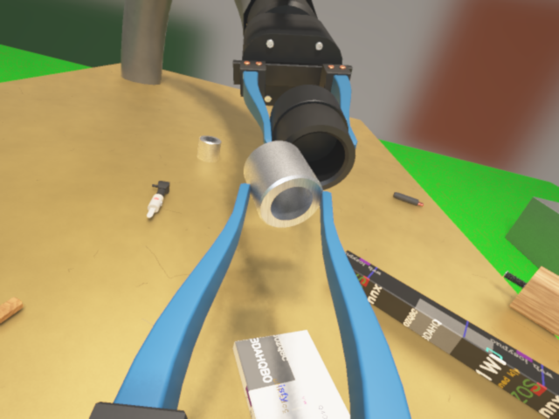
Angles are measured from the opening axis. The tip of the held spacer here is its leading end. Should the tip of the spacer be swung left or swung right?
It should be swung right.

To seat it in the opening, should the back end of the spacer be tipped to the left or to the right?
left

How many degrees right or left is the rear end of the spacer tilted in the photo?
13° right.

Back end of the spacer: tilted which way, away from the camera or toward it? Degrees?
Away from the camera, 4°

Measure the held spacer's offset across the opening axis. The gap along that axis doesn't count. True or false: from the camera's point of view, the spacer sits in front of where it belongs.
True

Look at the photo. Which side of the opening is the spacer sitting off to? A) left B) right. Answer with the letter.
A

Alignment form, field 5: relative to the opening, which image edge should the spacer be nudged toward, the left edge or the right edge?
Right edge
